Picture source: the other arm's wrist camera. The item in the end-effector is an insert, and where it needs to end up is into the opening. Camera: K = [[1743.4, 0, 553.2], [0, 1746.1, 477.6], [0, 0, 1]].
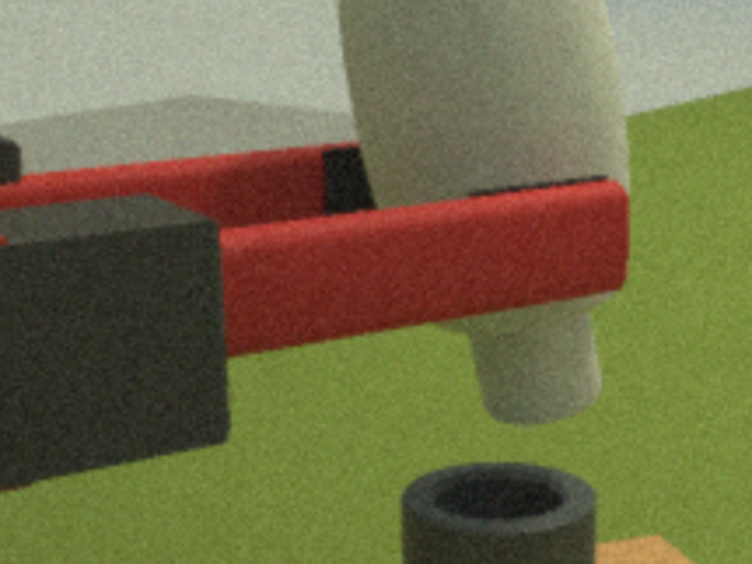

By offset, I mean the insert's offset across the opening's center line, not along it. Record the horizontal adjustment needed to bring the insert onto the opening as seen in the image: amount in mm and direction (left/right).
6 mm left
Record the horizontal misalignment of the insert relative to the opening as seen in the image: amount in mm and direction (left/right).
6 mm right
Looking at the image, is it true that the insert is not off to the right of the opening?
No
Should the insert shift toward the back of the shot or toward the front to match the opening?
Toward the front
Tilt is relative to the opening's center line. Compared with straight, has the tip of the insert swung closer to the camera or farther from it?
farther
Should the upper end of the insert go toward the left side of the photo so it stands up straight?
No
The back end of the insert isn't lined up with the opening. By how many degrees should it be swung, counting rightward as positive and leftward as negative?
+10°
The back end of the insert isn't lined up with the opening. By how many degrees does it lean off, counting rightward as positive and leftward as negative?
-10°
